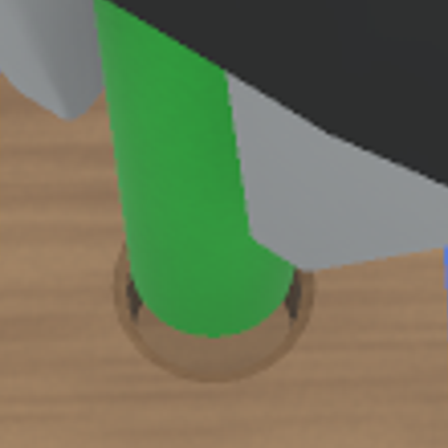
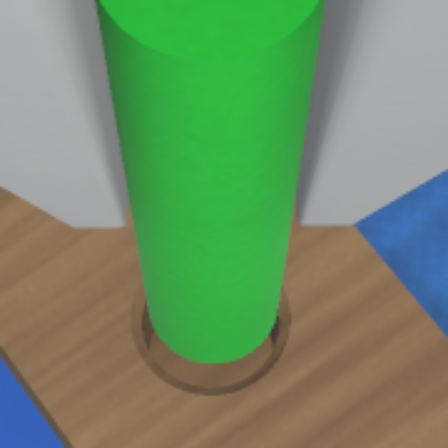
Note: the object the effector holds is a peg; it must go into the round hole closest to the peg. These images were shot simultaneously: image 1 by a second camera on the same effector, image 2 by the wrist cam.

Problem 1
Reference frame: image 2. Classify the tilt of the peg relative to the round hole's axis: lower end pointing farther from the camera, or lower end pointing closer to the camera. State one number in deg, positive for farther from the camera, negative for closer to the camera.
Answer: 0
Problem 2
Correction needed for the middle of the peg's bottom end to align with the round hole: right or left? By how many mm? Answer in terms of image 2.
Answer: 0 mm
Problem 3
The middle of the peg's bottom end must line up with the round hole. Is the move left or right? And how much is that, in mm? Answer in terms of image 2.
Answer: 0 mm
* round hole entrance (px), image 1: [213, 285]
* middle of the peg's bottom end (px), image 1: [212, 258]
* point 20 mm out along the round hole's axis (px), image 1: [215, 180]
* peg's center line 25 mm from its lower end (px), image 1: [214, 106]
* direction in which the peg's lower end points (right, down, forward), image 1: [0.03, 0.27, 0.96]
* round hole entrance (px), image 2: [210, 317]
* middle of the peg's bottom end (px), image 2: [212, 300]
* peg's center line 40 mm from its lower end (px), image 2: [210, 75]
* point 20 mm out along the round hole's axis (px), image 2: [209, 237]
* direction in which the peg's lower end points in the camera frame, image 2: [0.03, 0.27, 0.96]
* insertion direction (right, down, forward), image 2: [0.03, 0.27, 0.96]
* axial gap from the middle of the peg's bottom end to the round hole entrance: 5 mm
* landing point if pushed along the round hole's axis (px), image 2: [213, 319]
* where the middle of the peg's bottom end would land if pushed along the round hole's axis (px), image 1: [212, 282]
